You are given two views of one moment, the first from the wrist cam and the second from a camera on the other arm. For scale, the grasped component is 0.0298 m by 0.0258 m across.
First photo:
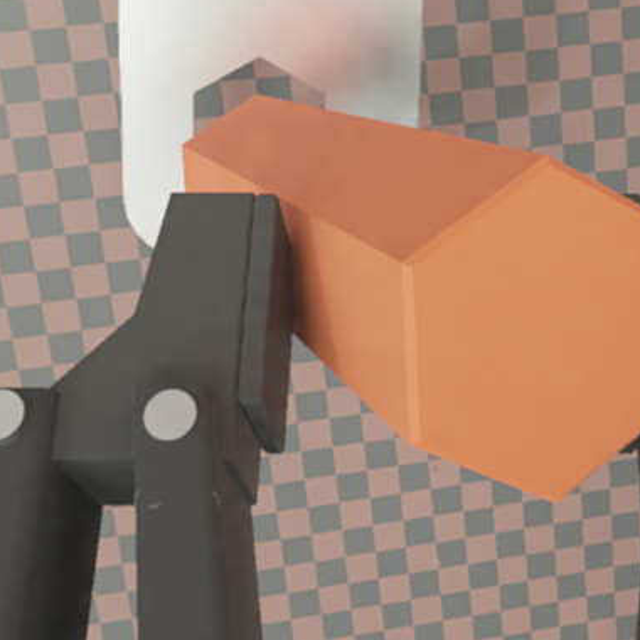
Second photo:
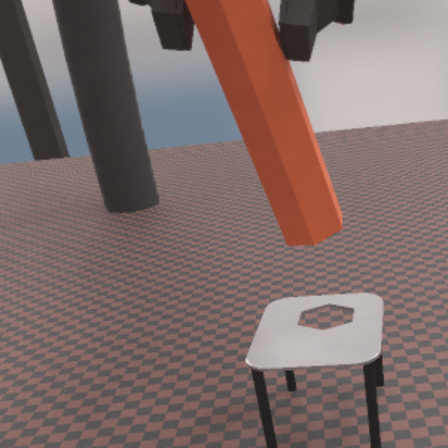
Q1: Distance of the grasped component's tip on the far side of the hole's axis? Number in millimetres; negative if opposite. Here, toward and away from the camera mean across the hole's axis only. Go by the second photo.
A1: 0
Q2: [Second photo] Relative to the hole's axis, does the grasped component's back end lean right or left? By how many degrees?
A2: 13 degrees left
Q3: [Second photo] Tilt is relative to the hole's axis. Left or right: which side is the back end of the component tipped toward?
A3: Left
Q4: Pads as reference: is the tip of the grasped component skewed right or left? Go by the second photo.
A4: Right
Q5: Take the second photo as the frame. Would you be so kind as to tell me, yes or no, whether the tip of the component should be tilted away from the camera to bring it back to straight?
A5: No
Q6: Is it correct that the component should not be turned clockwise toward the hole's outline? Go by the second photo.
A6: No
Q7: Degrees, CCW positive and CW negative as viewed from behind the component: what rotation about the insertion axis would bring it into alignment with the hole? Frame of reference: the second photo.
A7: -3°
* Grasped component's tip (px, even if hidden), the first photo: x=260, y=182
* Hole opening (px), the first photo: x=259, y=130
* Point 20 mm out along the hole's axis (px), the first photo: x=260, y=153
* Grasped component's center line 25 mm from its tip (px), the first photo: x=297, y=201
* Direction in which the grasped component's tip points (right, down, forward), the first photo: [-0.37, -0.12, 0.92]
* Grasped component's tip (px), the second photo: x=315, y=231
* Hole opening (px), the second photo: x=326, y=316
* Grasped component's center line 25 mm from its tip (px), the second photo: x=295, y=177
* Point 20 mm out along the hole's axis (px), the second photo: x=321, y=276
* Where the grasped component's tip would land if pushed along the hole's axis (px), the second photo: x=326, y=316
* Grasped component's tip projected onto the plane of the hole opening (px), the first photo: x=259, y=130
